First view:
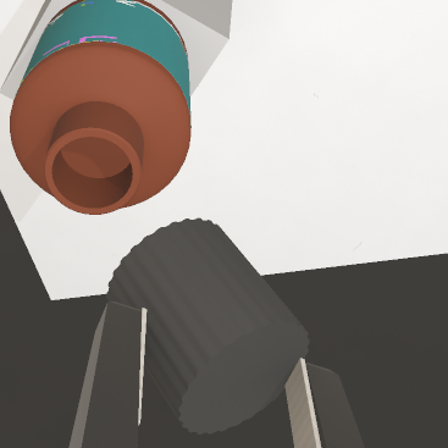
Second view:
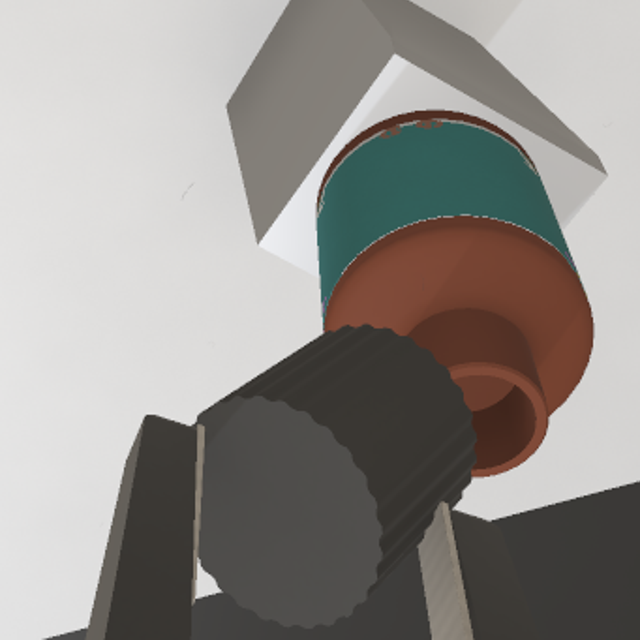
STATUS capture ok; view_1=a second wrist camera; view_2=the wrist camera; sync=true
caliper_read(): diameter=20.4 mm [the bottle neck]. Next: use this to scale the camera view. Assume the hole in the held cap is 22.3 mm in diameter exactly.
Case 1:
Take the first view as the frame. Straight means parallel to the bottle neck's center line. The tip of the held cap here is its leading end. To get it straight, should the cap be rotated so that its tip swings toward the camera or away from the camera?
Away from the camera
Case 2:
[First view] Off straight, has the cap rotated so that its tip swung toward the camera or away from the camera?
Toward the camera
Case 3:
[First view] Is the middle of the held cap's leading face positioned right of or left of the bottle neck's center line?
right
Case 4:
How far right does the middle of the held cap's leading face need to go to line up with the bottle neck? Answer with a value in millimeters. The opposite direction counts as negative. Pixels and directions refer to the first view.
-16.8
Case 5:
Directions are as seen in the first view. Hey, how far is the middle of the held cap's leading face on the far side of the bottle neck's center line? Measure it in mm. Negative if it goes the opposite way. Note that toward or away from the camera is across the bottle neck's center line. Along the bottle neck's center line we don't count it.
10.9
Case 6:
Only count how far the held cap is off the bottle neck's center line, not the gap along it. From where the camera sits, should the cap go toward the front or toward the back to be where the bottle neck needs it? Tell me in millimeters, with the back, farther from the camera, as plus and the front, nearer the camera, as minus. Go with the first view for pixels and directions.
-10.9 mm
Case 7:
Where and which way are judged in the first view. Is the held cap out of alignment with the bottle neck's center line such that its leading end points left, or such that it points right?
left
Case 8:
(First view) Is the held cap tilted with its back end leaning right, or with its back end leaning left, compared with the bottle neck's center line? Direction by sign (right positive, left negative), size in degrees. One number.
31
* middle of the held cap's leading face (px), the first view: x=168, y=272
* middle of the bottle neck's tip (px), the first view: x=92, y=173
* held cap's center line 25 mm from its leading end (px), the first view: x=240, y=371
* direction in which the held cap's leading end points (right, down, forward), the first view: [-0.47, -0.53, 0.71]
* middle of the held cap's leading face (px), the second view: x=377, y=425
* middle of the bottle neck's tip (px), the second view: x=476, y=423
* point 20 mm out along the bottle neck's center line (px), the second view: x=499, y=524
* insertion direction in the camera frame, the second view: [0.06, -0.41, 0.91]
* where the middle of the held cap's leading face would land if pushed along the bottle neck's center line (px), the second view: x=368, y=348
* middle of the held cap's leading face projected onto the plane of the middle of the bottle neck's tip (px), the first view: x=168, y=225
